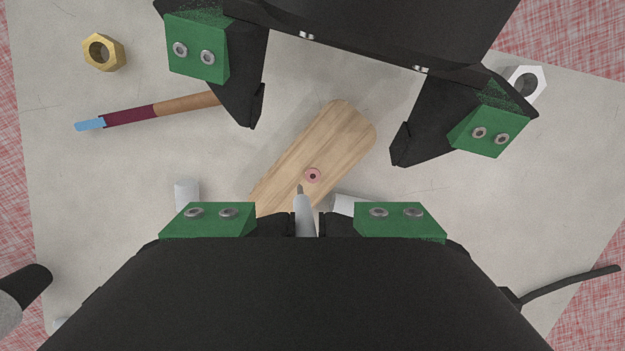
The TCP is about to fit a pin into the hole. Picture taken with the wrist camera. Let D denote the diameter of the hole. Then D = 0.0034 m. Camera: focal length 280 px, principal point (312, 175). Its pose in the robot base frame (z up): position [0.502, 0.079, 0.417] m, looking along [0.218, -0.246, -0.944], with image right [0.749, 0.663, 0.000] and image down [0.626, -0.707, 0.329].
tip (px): (299, 183)
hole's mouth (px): (312, 176)
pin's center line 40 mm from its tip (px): (305, 227)
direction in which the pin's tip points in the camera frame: [-0.10, -0.38, 0.92]
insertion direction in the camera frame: [0.00, -0.33, 0.94]
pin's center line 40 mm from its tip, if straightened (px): (294, 222)
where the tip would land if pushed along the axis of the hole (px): (300, 174)
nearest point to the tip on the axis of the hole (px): (312, 186)

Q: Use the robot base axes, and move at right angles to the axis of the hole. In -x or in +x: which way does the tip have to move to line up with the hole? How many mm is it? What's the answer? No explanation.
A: +x, 6.0 mm

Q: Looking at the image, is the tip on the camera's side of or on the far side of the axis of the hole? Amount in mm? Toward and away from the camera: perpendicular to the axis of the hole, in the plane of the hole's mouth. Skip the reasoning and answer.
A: camera's side, 0.9 mm

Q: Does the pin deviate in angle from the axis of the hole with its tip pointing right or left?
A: left

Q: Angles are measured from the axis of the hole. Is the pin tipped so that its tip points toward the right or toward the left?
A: Its tip points toward the left.

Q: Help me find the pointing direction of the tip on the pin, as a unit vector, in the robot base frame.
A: [-0.11, -0.03, -0.99]

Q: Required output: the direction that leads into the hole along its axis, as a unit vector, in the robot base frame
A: [0.00, 0.00, -1.00]

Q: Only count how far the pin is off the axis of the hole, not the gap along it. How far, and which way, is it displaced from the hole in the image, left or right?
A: 6.9 mm left

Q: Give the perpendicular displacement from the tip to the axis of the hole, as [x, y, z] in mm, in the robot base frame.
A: [6.0, 3.5, 0.0]

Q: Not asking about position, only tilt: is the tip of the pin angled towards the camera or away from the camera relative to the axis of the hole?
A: towards

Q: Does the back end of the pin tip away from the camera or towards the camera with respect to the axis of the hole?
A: away
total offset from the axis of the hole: 7.0 mm
